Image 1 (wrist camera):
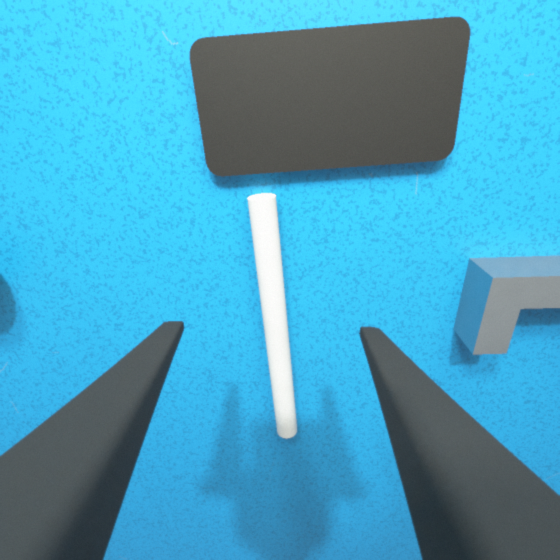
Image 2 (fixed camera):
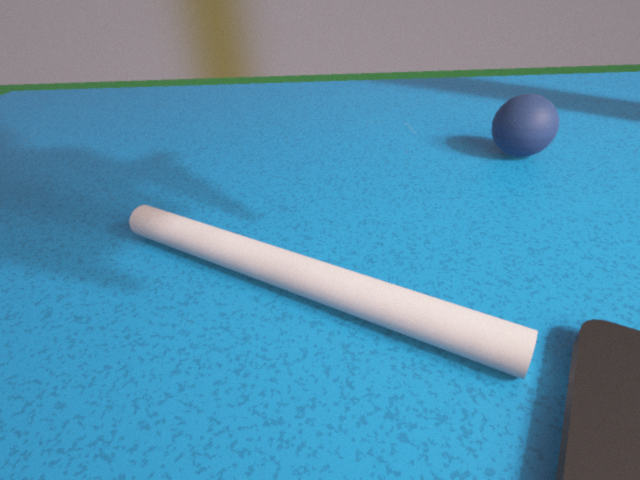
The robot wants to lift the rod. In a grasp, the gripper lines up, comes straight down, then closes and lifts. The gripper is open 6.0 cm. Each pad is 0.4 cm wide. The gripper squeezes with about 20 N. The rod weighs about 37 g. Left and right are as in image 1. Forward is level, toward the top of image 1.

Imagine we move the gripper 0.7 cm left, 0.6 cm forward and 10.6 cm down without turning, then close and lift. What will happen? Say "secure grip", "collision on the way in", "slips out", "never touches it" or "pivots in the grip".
secure grip
